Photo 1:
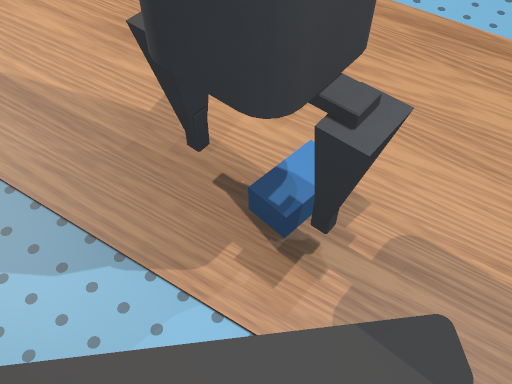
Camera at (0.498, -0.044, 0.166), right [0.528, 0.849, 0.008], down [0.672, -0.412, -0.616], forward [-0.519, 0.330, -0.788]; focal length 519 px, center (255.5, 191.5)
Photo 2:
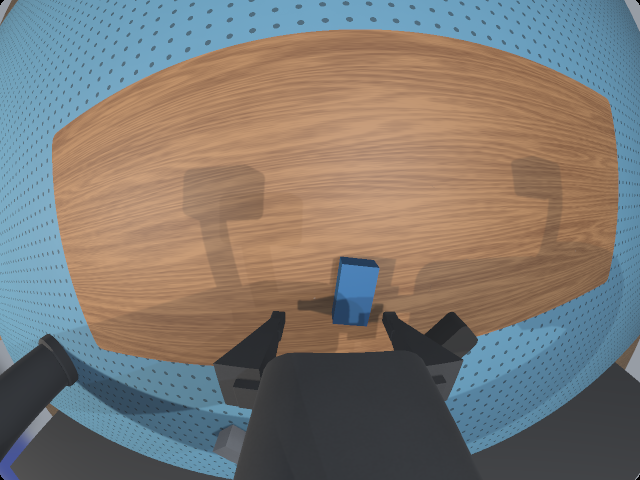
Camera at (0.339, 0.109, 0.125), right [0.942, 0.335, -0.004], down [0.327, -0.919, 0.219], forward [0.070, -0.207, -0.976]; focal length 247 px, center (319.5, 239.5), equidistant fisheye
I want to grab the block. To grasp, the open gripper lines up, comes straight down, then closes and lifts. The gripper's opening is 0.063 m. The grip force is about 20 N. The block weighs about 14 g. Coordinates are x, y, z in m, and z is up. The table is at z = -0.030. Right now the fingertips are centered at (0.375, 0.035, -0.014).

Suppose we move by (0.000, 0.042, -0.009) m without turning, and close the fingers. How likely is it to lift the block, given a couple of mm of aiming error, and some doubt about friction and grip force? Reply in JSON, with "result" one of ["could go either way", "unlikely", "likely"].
{"result": "unlikely"}

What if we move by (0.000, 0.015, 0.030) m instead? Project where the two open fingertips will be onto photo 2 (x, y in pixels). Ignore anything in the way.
(286, 321) and (406, 320)

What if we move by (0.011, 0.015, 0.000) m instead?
(309, 303) and (406, 301)

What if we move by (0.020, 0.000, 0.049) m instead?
(313, 378) and (435, 370)
